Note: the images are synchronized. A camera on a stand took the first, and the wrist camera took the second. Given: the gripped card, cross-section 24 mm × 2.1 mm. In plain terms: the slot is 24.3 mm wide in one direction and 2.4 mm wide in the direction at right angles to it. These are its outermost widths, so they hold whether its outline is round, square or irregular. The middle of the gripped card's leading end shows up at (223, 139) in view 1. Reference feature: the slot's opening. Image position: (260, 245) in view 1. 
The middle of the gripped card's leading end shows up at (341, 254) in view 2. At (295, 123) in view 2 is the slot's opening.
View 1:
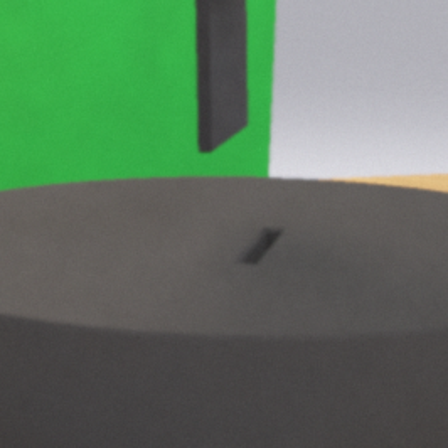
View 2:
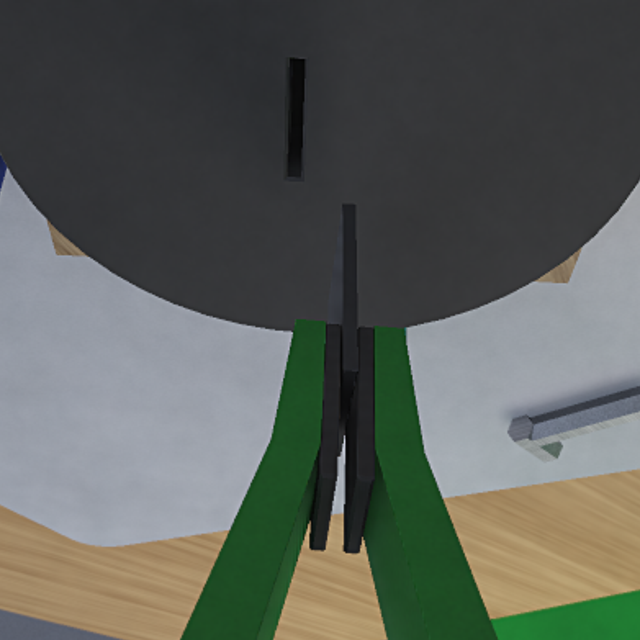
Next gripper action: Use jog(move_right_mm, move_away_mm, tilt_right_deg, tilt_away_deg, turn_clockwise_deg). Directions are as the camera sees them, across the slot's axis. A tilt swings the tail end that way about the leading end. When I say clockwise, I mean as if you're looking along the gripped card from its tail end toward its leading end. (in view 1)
jog(5.6, -18.0, 2, 1, -2)
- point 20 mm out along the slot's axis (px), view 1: (264, 103)
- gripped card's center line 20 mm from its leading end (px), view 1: (221, 2)
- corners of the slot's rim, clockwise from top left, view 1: (266, 228), (282, 229), (254, 263), (236, 262)
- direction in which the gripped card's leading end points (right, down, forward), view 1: [0.04, 0.96, 0.29]
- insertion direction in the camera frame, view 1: [0.00, 0.96, 0.28]
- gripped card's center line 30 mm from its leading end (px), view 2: (341, 405)
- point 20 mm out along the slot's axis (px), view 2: (288, 216)
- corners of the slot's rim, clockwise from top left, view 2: (289, 60), (305, 61), (301, 179), (287, 178)
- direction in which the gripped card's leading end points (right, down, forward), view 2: [0.02, -0.83, 0.56]
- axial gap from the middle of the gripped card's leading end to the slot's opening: 12 mm
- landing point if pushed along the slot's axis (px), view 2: (343, 201)
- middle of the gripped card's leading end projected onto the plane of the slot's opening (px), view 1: (222, 219)

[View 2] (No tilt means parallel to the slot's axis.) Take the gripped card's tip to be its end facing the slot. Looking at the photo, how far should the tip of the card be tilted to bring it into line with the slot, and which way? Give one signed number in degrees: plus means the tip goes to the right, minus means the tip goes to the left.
2°
